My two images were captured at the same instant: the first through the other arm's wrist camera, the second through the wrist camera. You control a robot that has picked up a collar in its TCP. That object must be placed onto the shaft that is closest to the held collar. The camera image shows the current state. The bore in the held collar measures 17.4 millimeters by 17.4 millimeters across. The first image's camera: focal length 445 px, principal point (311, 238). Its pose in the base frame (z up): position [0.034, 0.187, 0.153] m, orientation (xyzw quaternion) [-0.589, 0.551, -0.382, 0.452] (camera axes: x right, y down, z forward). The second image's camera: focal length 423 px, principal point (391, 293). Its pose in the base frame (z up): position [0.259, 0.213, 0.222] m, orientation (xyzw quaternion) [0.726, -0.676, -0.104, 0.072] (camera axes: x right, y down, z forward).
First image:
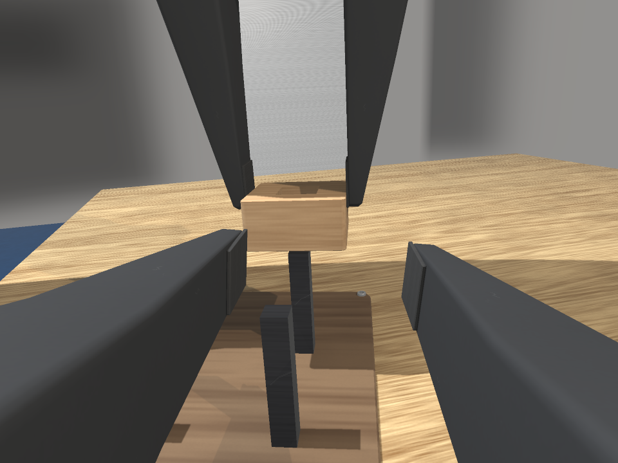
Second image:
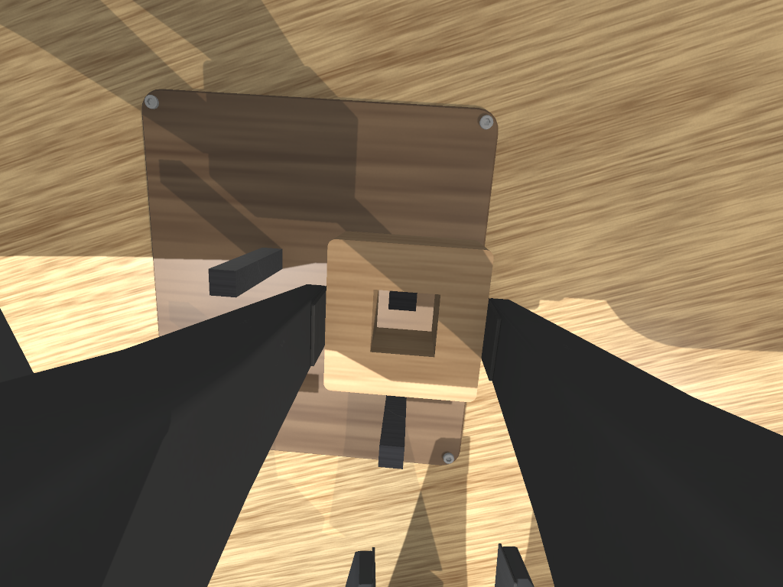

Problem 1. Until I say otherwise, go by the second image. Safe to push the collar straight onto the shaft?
Yes. It's lined up and straight, so push it straight on.
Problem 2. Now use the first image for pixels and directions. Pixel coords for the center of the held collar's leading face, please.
(300, 236)
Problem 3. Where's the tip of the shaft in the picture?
(299, 250)
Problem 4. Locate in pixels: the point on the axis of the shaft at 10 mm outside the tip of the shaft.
(298, 229)
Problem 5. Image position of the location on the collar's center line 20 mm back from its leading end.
(298, 192)
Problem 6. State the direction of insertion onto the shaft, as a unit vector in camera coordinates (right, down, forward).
[0.05, 0.95, 0.30]
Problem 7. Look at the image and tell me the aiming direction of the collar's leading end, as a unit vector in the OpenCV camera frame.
[0.05, 0.95, 0.30]
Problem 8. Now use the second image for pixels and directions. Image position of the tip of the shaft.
(403, 297)
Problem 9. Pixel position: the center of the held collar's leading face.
(406, 302)
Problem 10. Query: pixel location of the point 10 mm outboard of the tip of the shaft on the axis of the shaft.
(402, 305)
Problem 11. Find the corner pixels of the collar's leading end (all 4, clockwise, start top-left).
(341, 230), (481, 240), (466, 370), (336, 360)
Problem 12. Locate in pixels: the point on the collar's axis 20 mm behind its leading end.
(404, 322)
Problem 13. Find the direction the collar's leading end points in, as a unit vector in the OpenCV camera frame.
[0.05, -0.24, 0.97]
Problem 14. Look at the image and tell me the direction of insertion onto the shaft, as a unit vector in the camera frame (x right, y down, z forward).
[0.05, -0.24, 0.97]
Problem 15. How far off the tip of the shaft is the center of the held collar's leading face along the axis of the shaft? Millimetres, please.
6.9 mm
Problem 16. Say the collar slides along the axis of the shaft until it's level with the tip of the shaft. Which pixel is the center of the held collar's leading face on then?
(406, 297)
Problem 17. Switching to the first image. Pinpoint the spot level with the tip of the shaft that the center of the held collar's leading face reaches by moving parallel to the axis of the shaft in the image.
(301, 250)
